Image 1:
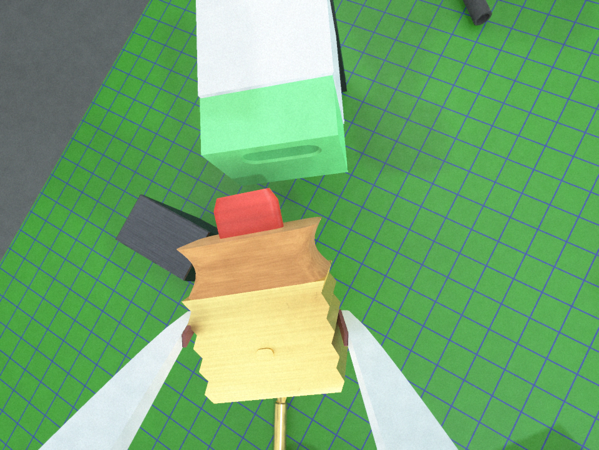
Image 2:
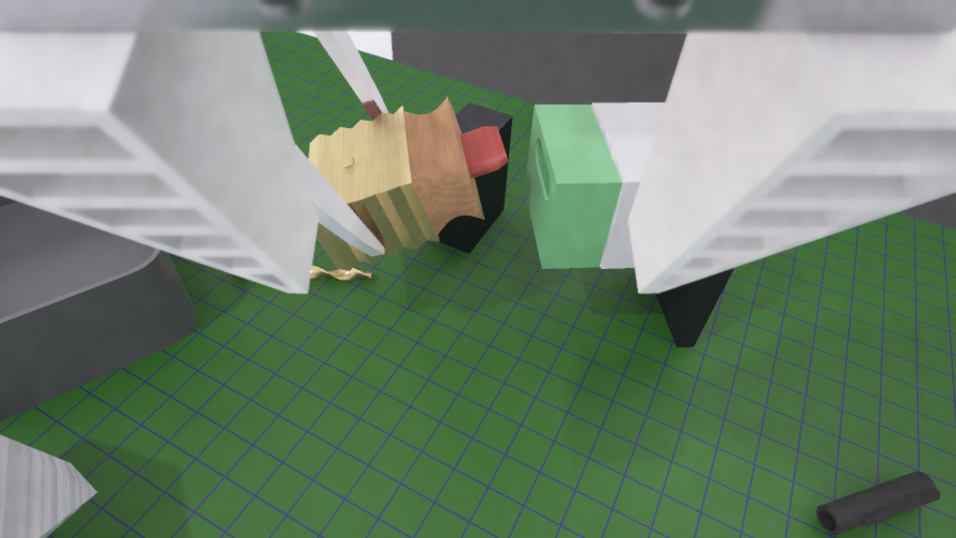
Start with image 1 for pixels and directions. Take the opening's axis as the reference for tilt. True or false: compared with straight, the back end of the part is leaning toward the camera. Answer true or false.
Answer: false
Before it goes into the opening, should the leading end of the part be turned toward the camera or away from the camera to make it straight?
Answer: away
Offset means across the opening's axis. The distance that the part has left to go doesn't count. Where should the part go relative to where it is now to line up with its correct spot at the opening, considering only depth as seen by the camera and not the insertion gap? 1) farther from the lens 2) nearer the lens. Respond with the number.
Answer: 2
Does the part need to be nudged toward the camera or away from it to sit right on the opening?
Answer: Toward it
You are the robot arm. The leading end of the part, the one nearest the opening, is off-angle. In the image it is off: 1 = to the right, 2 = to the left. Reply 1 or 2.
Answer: 2
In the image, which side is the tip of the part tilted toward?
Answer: Left
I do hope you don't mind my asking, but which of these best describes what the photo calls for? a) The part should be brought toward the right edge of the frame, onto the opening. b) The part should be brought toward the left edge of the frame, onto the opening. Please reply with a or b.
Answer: a
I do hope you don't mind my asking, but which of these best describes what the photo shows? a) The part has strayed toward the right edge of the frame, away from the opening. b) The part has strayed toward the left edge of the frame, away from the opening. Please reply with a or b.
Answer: b
